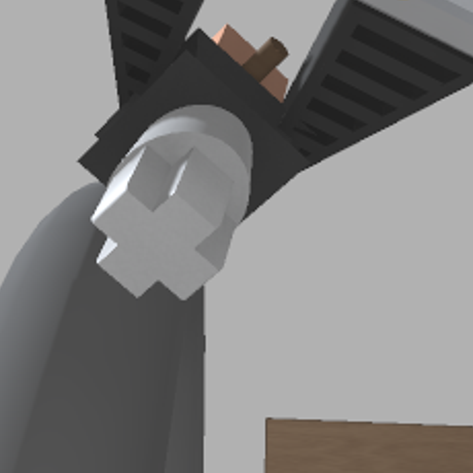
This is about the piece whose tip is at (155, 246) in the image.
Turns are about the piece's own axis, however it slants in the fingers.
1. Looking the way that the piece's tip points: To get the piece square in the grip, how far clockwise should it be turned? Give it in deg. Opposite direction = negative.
+17

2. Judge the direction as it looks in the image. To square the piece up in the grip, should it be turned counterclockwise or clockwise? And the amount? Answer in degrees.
Counterclockwise, 17°

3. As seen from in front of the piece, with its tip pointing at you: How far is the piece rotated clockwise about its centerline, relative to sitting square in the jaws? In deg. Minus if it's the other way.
+17

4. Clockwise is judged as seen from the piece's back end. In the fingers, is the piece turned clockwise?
No
